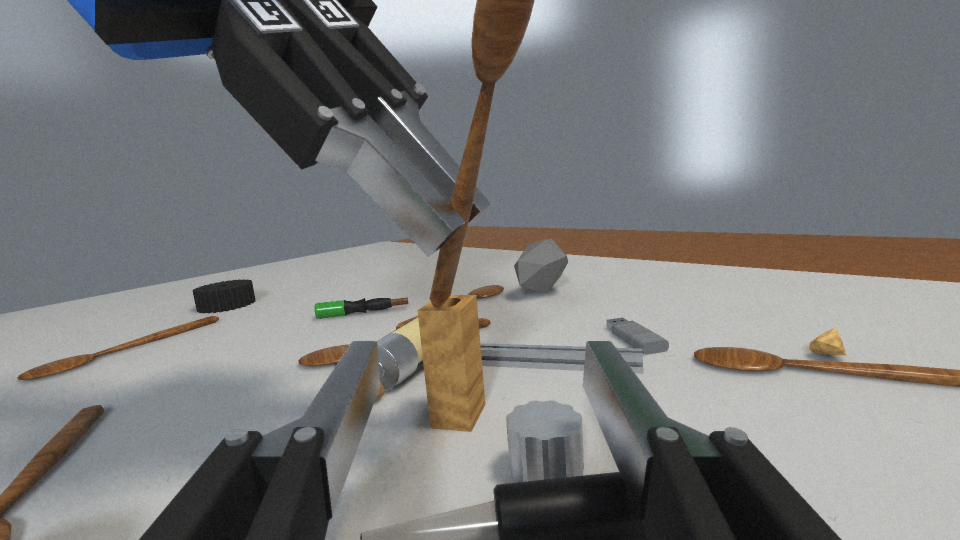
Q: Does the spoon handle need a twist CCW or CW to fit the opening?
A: It needs an 18.6° twist CCW.

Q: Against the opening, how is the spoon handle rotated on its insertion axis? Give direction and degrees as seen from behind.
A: Clockwise 18.6°

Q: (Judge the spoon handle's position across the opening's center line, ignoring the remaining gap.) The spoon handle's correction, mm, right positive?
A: 4.0 mm

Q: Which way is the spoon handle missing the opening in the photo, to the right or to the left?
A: It's missing it to the left.

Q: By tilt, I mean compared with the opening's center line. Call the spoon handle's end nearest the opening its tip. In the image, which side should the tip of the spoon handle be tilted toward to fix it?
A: Right

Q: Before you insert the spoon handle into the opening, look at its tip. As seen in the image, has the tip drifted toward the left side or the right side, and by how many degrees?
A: The left side, 14.1 degrees

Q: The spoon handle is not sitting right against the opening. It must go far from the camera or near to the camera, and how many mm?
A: Far from the camera, by 8.4 mm.

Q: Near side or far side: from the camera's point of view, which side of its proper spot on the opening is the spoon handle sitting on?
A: Near side

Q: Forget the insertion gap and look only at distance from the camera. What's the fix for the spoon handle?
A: Move it away from the camera.

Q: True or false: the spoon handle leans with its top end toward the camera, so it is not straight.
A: True
